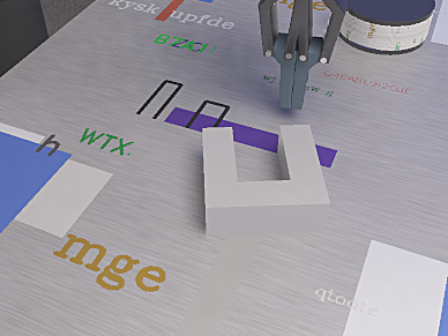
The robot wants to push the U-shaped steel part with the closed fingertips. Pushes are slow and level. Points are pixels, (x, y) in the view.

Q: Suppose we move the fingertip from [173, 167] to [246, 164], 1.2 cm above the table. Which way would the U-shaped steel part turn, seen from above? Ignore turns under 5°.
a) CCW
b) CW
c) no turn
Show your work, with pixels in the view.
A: In the view, it goes mostly right.
The center of mass is at [261, 182].
The push's line passes above the center of mass.
Pushing right, above the center of mass, turns it clockwise.
Answer: b
